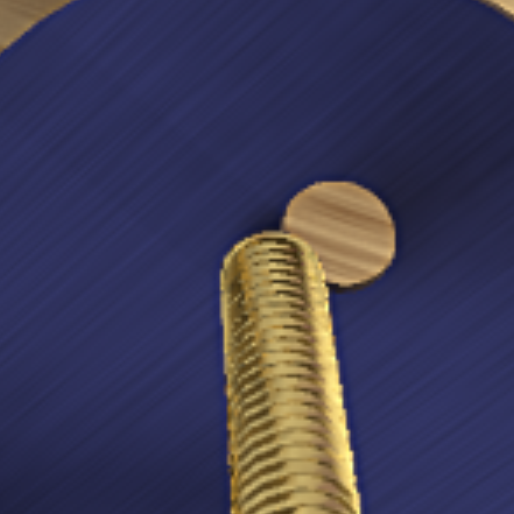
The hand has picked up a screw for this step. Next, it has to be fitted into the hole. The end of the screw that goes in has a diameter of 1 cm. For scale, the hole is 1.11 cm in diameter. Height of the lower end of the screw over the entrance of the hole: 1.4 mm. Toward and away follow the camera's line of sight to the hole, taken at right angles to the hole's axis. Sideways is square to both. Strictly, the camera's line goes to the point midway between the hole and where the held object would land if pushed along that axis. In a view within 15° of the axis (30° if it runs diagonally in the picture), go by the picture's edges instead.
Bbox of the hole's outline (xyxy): [280, 181, 395, 293]
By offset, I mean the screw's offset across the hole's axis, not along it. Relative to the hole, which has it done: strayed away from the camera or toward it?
away
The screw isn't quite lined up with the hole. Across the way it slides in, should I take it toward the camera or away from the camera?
toward
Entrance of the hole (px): x=337, y=237
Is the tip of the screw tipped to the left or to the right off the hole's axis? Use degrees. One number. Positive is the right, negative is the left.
-16.7
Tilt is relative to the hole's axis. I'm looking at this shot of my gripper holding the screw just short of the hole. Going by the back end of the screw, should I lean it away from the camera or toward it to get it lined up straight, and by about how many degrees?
Toward the camera, 1.9°
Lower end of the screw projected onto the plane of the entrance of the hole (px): x=275, y=269
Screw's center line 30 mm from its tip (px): x=290, y=458
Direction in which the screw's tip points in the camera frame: [-0.10, -0.59, 0.80]
